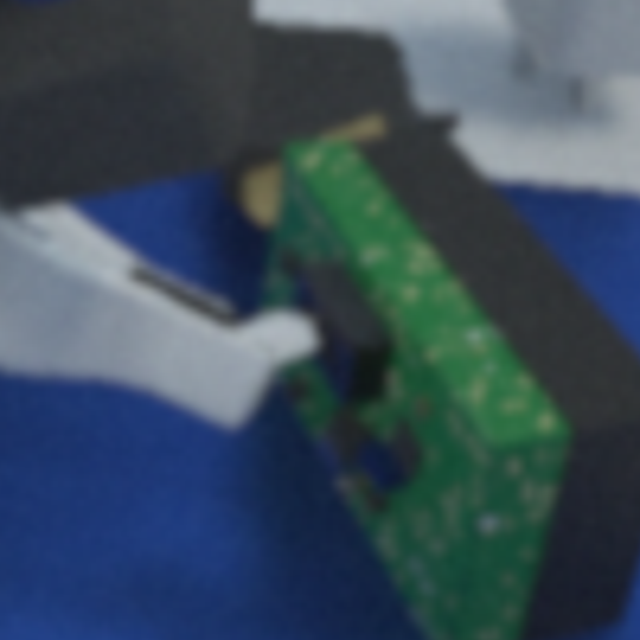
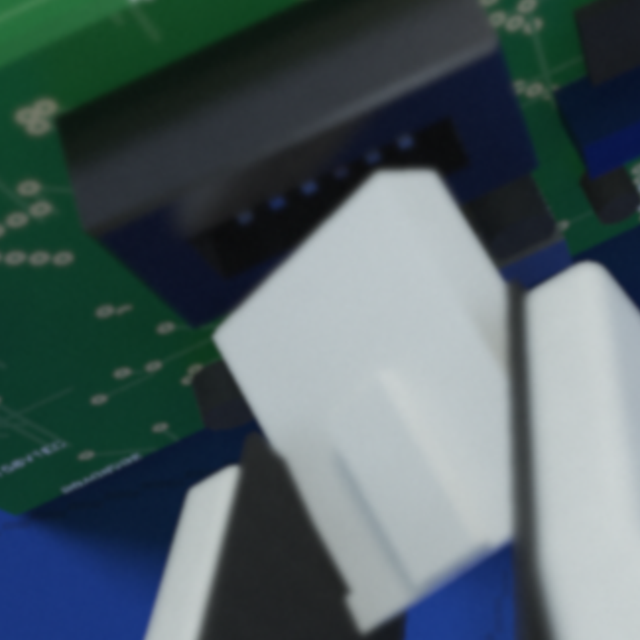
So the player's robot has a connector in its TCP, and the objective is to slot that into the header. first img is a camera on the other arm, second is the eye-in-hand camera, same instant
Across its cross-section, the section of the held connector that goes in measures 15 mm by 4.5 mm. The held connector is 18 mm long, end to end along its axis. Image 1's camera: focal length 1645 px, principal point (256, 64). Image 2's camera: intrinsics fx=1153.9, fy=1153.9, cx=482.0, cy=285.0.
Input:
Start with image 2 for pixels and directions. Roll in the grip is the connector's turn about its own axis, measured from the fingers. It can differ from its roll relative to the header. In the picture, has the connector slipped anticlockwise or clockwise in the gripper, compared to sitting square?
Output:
anticlockwise
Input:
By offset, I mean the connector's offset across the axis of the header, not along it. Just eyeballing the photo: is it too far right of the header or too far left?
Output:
It's too far left.
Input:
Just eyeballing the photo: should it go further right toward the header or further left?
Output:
It should go further right.
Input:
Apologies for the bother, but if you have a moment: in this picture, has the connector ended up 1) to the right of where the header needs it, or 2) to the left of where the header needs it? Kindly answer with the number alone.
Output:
2
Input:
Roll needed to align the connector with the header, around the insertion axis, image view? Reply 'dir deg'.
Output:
cw 33
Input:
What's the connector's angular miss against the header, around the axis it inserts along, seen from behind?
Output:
33 degrees counterclockwise
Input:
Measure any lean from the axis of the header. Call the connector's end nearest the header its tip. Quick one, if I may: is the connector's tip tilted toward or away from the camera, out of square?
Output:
Toward
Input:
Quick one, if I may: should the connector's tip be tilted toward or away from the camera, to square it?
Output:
Away
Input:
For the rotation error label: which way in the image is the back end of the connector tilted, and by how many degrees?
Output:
Right, 9°
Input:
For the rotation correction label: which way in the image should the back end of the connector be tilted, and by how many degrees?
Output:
Left, 9°
